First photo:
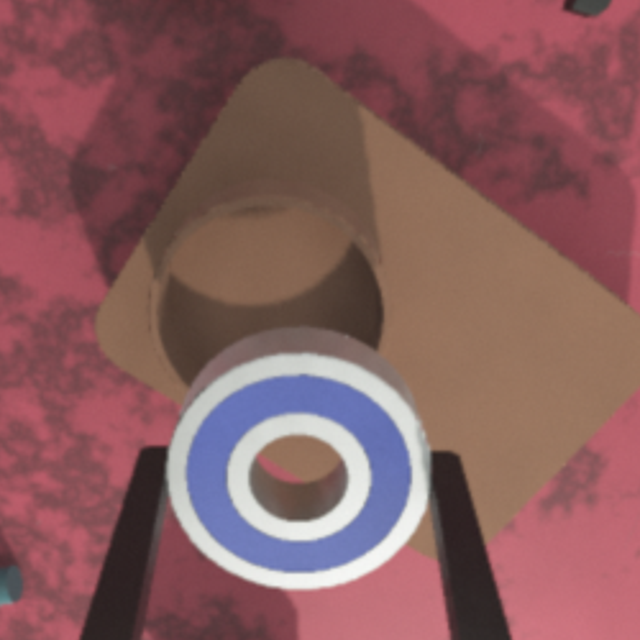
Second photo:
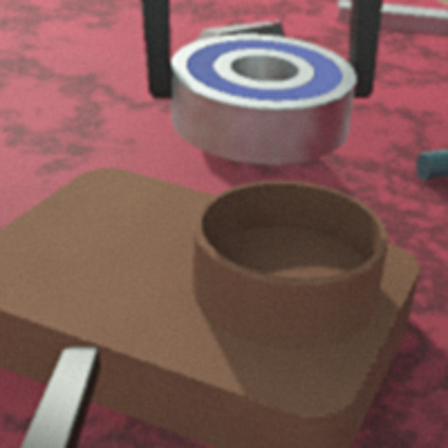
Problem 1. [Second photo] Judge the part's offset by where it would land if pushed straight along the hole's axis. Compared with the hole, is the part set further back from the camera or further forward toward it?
Further back
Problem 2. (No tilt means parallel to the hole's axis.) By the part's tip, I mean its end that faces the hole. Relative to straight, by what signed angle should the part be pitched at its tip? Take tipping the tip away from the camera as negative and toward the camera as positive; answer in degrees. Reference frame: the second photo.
+2°
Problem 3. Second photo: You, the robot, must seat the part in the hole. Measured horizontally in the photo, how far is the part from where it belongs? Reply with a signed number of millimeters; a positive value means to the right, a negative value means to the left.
-9.4 mm
